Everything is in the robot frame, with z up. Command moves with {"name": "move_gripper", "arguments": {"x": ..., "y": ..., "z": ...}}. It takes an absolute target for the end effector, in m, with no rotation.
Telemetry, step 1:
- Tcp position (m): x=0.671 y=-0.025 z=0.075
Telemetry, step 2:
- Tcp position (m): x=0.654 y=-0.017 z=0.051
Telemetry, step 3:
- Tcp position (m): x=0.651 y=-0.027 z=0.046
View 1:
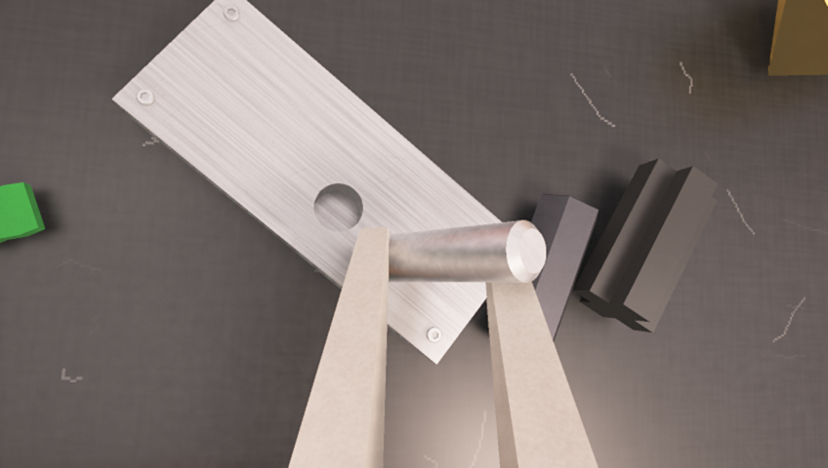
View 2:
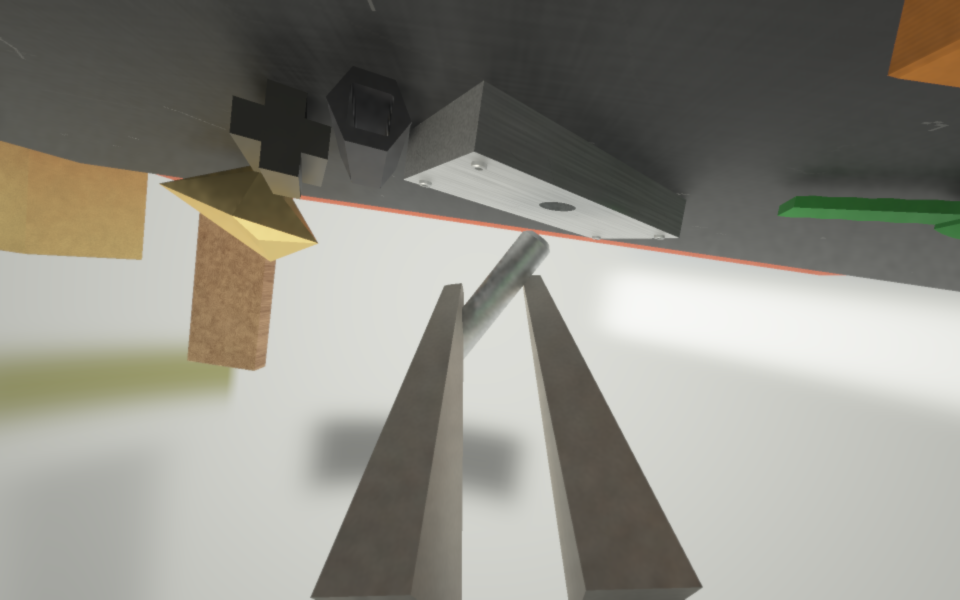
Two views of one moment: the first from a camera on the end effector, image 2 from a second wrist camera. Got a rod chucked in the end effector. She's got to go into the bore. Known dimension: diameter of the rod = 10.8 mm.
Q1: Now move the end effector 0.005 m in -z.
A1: {"name": "move_gripper", "arguments": {"x": 0.651, "y": -0.027, "z": 0.041}}
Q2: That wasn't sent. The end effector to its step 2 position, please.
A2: {"name": "move_gripper", "arguments": {"x": 0.654, "y": -0.017, "z": 0.051}}
